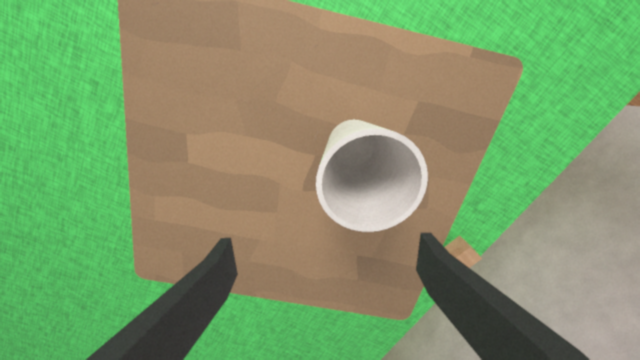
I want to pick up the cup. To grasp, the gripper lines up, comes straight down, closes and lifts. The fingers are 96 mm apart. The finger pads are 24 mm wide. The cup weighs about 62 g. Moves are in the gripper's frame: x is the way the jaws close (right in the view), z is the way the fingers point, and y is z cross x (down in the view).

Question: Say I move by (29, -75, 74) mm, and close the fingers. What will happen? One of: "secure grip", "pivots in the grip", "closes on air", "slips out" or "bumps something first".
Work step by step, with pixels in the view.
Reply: Open fingertips: (293, 96) and (435, 91)
Their height above the table: 66 mm
Way in: clear.
Between the pads: nothing. They close 5 mm to the side of it.
Answer: closes on air

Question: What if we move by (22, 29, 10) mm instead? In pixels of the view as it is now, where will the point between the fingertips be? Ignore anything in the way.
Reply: (363, 282)

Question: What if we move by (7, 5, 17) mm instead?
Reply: (337, 242)
